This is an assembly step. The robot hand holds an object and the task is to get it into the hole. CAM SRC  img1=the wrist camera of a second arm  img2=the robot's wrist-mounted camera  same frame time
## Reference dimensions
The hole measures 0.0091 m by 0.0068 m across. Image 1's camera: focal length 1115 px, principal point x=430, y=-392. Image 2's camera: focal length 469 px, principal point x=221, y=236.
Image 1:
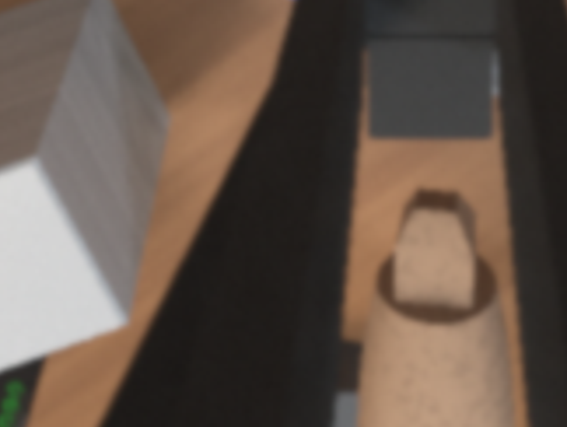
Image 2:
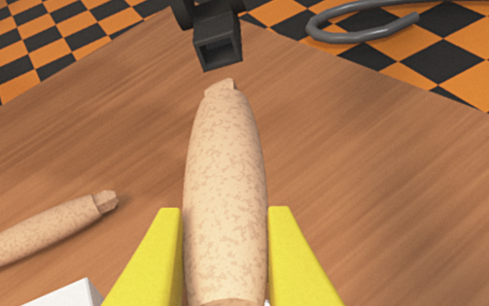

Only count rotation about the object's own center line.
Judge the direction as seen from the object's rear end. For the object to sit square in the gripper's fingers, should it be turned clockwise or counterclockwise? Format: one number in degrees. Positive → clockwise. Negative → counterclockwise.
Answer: 23
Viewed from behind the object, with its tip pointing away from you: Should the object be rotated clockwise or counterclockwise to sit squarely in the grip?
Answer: Clockwise
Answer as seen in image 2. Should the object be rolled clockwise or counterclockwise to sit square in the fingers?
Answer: Clockwise
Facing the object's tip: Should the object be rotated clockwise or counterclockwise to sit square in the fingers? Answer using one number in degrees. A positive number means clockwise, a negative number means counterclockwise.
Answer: -23
